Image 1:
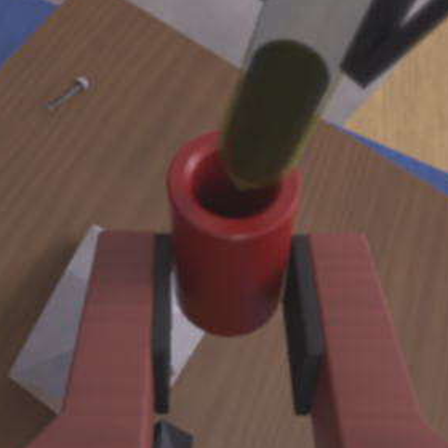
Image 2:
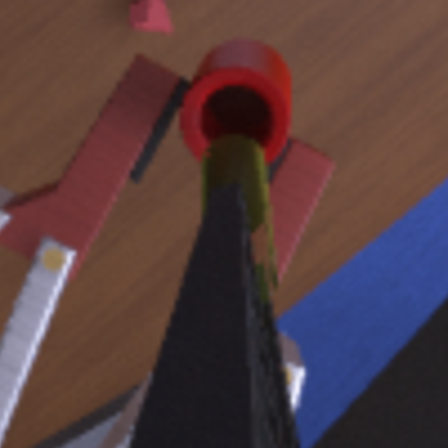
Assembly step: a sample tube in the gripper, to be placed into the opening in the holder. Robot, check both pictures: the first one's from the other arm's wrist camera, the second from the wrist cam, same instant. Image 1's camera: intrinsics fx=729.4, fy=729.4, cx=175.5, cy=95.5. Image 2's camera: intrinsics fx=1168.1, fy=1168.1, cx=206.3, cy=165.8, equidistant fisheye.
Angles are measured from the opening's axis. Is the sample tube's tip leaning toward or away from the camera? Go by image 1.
It's leaning away from the camera.
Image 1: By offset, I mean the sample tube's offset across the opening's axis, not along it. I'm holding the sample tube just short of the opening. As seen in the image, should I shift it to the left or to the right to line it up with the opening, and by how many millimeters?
To the left, 1.4 mm
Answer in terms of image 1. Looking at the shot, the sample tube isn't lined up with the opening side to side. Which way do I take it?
Left
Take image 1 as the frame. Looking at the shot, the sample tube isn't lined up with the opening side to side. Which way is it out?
Right
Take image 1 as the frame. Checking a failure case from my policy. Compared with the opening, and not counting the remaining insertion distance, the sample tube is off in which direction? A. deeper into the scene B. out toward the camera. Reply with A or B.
B
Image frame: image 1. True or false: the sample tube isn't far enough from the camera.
True
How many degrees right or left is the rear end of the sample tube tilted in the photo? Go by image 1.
9.3° right.
